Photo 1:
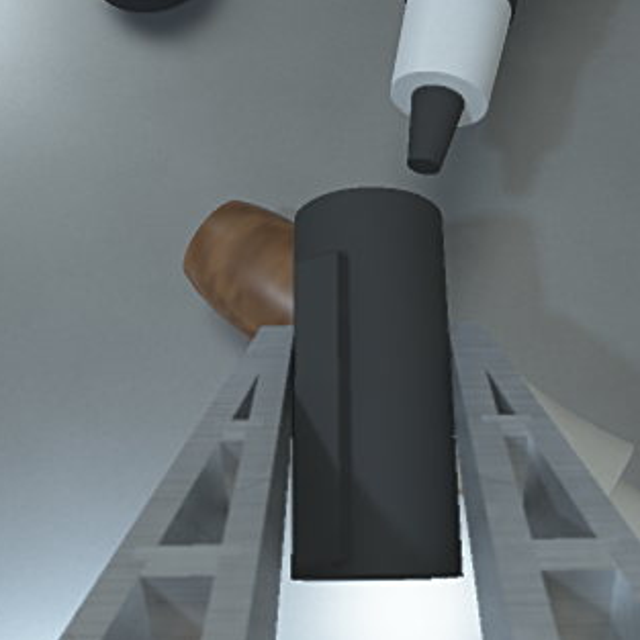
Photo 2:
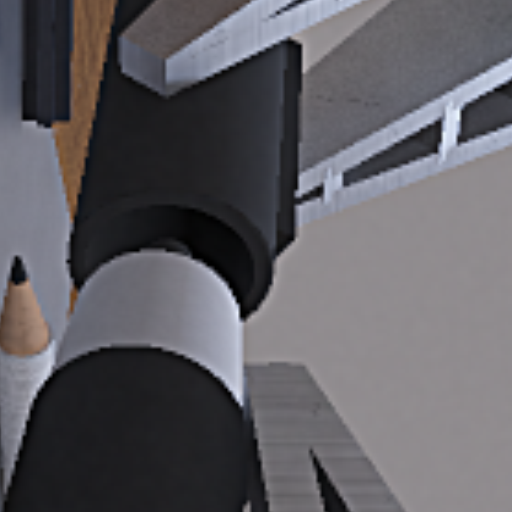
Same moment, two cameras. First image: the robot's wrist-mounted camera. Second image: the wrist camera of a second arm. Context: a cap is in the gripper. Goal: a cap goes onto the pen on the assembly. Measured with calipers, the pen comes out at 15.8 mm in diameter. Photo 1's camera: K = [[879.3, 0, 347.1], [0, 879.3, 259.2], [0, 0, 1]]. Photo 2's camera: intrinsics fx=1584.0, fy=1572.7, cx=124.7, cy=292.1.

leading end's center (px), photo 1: (368, 219)
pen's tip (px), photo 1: (423, 166)
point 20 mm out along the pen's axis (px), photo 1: (394, 298)
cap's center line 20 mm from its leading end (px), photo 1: (371, 360)
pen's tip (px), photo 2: (167, 262)
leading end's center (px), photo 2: (169, 269)
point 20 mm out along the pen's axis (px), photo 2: (182, 168)
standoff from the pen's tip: 9 mm
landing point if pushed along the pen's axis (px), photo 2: (161, 317)
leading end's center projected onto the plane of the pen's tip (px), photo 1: (382, 160)

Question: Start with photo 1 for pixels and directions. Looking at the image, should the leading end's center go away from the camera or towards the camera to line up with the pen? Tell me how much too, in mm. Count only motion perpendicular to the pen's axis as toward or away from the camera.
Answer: 1 mm towards

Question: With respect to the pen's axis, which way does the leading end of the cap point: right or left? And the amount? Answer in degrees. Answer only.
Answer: 14° left

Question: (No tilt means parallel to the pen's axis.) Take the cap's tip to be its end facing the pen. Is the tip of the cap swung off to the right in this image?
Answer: No.

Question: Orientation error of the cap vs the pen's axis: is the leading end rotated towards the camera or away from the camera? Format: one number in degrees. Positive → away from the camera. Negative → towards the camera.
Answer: 1

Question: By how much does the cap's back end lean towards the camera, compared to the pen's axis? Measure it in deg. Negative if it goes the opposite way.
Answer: 1
